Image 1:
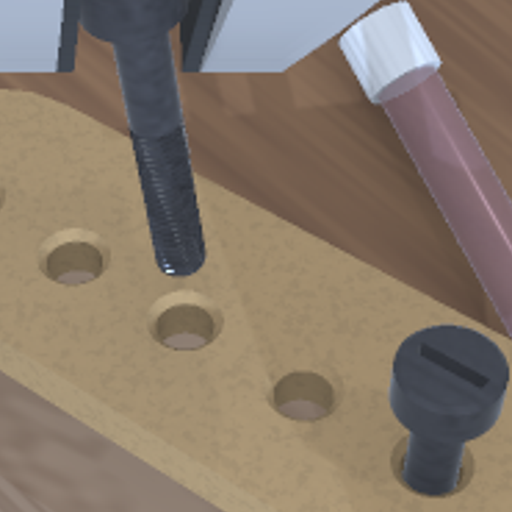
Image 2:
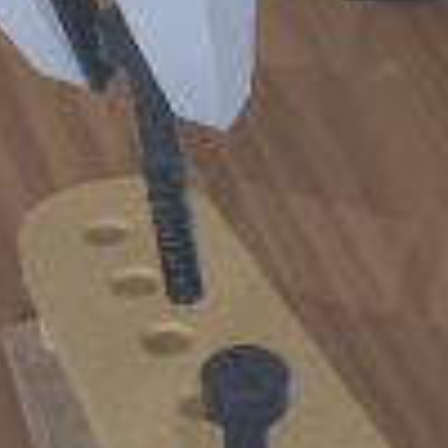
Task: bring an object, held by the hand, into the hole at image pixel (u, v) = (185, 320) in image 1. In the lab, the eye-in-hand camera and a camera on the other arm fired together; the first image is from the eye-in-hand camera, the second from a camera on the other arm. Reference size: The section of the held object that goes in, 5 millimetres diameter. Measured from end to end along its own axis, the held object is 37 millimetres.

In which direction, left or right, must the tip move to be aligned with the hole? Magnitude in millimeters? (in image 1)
0.3 mm right
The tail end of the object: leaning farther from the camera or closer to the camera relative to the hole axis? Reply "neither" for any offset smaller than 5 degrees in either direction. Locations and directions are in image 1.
neither
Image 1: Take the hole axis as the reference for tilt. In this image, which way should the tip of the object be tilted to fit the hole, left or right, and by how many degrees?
Left, 6 degrees
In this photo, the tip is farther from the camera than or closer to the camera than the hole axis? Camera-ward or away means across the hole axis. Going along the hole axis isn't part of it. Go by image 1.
farther
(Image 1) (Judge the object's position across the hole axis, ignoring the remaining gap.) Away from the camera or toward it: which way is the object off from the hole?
away
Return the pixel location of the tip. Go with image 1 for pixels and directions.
[181, 258]
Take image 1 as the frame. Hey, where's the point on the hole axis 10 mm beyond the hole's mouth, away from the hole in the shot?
[184, 252]
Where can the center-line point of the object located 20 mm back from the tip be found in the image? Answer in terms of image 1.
[154, 113]
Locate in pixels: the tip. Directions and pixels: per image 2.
[186, 295]
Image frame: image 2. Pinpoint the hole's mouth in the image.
[167, 338]
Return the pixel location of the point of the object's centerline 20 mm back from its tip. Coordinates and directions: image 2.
[161, 152]
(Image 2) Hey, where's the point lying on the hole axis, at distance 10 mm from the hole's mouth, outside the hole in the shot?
[163, 270]
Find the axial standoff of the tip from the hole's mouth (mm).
3.5
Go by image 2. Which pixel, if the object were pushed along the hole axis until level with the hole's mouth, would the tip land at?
[187, 318]
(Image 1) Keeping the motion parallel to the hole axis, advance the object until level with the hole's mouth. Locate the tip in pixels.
[181, 282]
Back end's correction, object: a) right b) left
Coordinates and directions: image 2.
a
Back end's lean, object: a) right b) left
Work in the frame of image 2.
b
